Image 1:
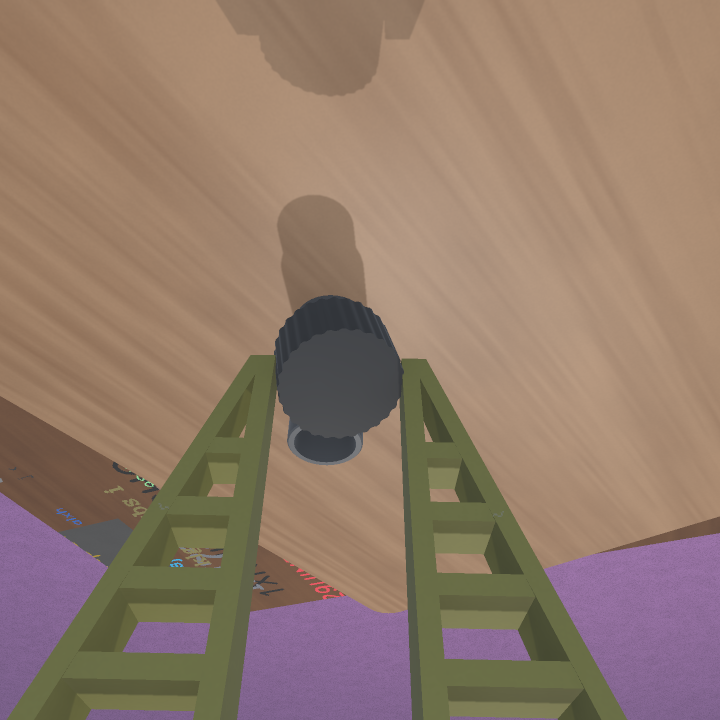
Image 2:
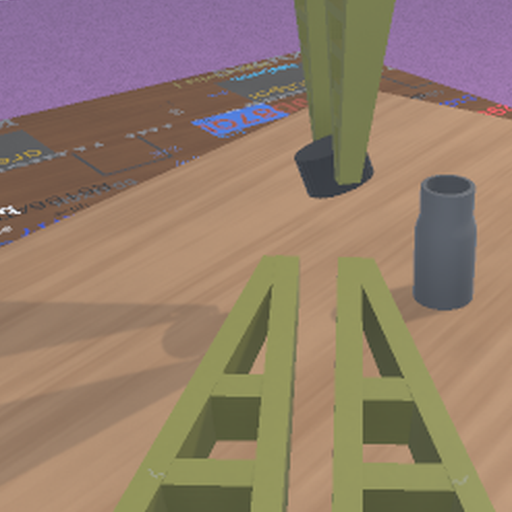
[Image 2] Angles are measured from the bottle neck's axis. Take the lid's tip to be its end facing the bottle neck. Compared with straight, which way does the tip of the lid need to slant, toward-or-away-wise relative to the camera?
Away from the camera
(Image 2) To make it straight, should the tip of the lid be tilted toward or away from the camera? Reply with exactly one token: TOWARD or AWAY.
AWAY
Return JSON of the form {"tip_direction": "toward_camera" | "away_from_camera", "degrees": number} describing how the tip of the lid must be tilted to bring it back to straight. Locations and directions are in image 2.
{"tip_direction": "away_from_camera", "degrees": 4}
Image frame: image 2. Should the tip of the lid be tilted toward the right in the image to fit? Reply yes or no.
no
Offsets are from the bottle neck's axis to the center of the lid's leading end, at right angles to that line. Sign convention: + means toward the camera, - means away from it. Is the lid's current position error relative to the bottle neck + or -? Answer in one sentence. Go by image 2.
The error is +.
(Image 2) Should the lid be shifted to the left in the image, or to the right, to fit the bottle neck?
It should be shifted to the right.
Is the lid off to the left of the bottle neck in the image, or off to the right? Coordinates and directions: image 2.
It's off to the left.
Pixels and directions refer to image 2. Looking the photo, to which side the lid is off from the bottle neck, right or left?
Left
